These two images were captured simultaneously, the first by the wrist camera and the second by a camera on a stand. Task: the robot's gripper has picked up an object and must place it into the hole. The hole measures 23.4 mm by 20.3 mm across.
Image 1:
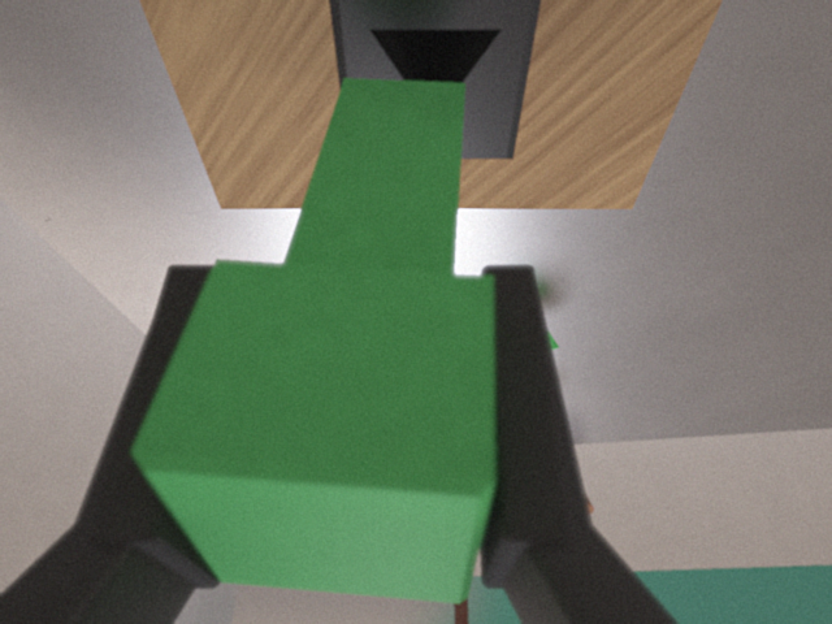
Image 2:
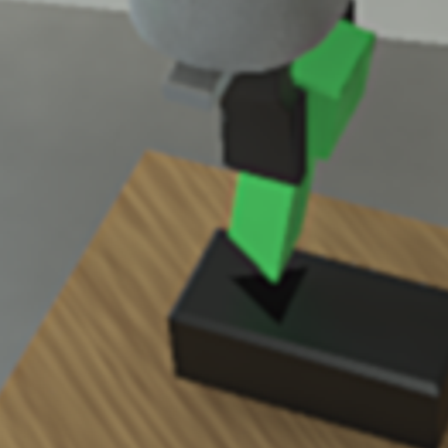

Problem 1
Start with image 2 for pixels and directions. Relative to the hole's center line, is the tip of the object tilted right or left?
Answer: Left
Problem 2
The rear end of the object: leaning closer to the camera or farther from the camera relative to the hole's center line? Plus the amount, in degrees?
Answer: Farther, 1°
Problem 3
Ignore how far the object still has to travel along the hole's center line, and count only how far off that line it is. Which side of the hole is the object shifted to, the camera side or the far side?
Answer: The far side, 6.1 mm.
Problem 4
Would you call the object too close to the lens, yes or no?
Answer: No
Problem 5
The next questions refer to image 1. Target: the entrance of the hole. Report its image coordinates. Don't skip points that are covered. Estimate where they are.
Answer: (434,63)
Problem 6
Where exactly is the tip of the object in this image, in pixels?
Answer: (404,112)
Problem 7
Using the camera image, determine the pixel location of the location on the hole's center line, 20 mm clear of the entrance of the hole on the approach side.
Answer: (436,136)
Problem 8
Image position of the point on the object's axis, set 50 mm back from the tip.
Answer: (367,323)
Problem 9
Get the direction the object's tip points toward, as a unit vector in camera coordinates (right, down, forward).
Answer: [0.08, -0.74, 0.67]
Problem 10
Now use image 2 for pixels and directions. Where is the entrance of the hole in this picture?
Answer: (272,289)
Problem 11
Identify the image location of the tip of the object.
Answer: (268,249)
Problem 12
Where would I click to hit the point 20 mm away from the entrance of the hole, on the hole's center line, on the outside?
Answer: (269,243)
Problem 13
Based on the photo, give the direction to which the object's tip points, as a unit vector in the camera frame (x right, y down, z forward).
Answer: [-0.12, 0.72, 0.68]
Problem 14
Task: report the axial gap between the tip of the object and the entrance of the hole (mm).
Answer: 10.3 mm
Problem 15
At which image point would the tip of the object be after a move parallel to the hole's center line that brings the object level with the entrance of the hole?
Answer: (270,273)
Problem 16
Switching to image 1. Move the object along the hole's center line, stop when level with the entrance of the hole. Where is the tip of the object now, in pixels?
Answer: (405,77)
